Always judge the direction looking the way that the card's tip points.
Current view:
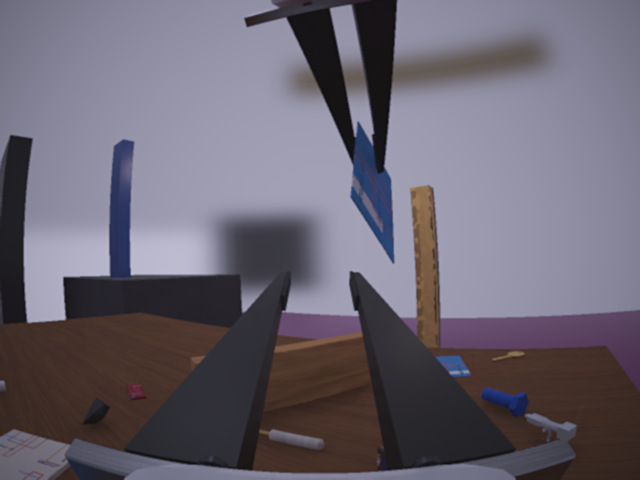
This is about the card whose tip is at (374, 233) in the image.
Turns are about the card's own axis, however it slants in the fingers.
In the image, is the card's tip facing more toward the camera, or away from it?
Toward
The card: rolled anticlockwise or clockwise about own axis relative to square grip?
Clockwise
